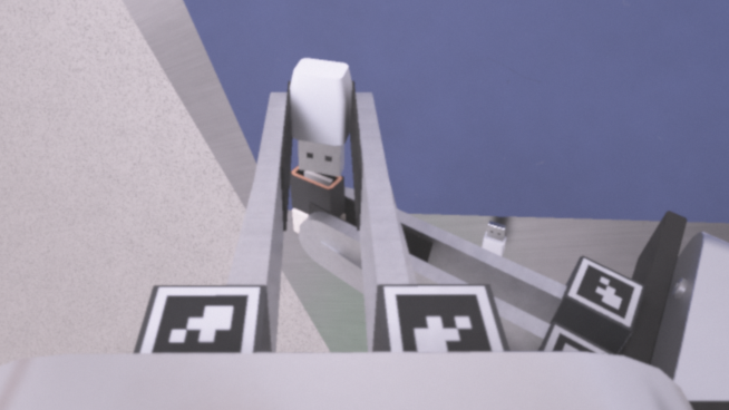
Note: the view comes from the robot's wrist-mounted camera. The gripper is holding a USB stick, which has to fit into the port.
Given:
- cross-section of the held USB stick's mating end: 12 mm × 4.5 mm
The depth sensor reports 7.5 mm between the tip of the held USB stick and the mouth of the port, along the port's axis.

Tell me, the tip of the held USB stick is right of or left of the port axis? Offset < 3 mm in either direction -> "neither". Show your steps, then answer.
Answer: Tip at [321, 168], port at [316, 175]
Gap along the axis ≈ 7.5 mm
Pushed straight in, it lands at [322, 189]
Its miss has a component of 5.2 px right
Scale that way ≈ 3.44 px/mm
Offset = 5.2 / 3.44 = 1.5 mm
=> neither
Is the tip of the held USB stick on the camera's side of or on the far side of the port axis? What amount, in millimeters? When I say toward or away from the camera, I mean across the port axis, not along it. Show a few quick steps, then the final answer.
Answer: Tip at [321, 168], port at [316, 175]
Gap along the axis ≈ 7.5 mm
Pushed straight in, it lands at [322, 189]
Its miss has a component of 15.0 px towards the camera
Scale that way ≈ 2.12 px/mm
Offset = 15.0 / 2.12 = 7.1 mm
=> camera's side, 7.1 mm
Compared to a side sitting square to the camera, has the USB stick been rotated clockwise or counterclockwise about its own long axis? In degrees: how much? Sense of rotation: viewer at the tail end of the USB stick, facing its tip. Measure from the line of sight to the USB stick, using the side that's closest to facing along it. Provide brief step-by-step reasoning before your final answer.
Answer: Across its tip, its midline runs from [300, 165] to [342, 172]
Square to the camera, that would run from [299, 168] to [342, 168]
So it's rolled about 16° clockwise
=> clockwise, 16 degrees
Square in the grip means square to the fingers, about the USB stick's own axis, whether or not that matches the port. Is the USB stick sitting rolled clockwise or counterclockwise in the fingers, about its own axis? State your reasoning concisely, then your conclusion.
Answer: Across its tip, its midline runs from [300, 165] to [342, 172]
Square in the fingers, that would run from [299, 168] to [342, 168]
So it's rolled about 16° clockwise
=> clockwise
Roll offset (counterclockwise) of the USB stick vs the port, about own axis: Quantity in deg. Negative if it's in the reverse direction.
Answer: 19
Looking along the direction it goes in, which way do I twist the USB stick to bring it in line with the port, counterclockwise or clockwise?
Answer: Twist it 19° clockwise.
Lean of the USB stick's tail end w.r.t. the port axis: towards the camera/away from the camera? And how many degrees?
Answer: towards, 1 degree
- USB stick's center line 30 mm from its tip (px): [321, 74]
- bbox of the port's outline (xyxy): [294, 163, 339, 187]
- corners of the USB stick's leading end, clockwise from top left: [303, 160], [344, 167], [340, 177], [298, 169]
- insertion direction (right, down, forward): [0.04, 0.84, 0.54]
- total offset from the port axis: 7.2 mm
